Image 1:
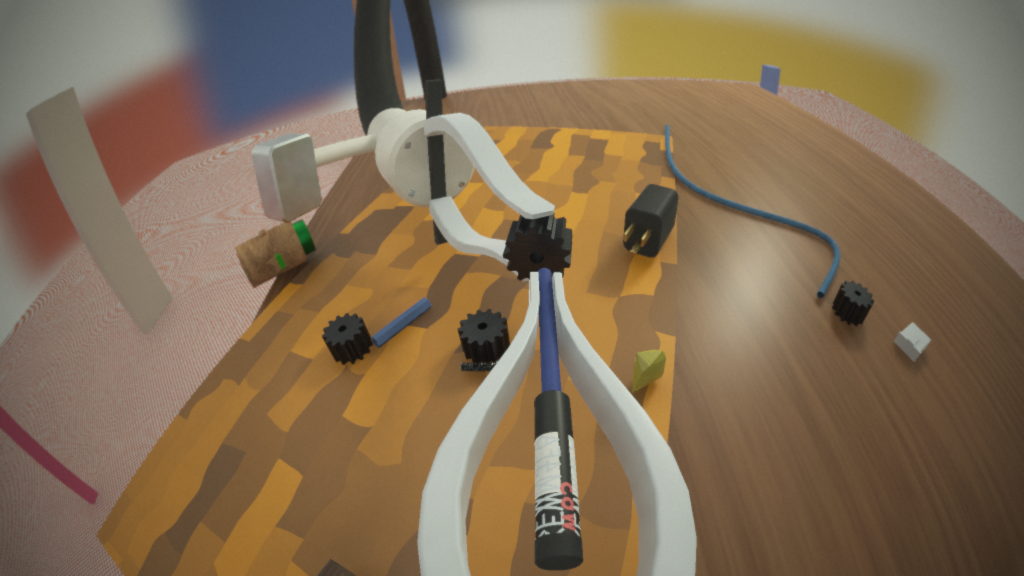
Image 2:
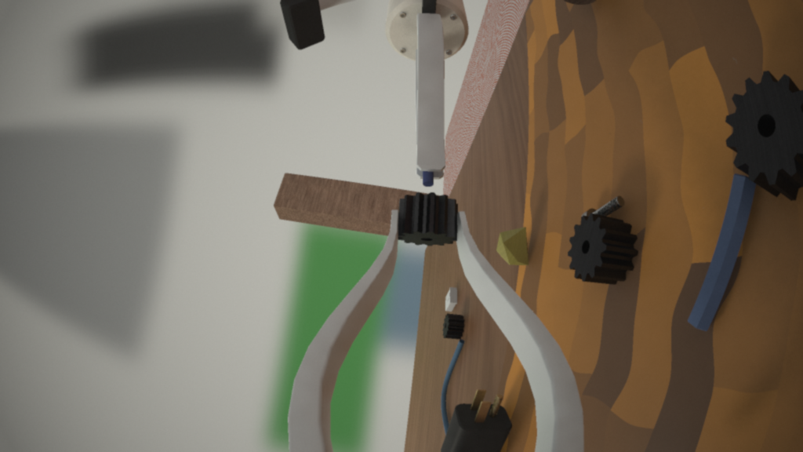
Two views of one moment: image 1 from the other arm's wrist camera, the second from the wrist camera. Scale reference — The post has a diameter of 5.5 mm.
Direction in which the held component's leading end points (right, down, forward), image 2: [0.07, -0.96, 0.27]
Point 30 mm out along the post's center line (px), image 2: (428, 239)
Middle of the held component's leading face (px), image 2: (428, 202)
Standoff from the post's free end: 12 mm
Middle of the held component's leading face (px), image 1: (536, 257)
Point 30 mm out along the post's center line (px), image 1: (541, 237)
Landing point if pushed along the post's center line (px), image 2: (428, 181)
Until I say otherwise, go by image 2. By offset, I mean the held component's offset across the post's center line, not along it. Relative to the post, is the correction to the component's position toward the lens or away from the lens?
Away from the lens
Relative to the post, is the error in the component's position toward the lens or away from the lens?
Toward the lens
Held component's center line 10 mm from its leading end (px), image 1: (539, 245)
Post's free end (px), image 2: (428, 184)
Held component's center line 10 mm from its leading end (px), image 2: (427, 222)
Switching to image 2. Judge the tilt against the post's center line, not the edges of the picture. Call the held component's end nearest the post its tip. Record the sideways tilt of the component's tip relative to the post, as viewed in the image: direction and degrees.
Right, 2.5°
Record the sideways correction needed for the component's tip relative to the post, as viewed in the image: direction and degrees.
Left, 2.5°
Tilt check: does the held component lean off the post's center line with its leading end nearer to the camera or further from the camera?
Nearer
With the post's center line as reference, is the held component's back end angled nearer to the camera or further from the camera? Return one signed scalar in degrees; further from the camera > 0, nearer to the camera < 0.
7.4
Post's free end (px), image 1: (544, 274)
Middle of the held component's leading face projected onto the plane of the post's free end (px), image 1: (537, 273)
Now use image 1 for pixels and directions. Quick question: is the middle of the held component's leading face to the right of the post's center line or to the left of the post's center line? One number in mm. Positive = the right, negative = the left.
-3
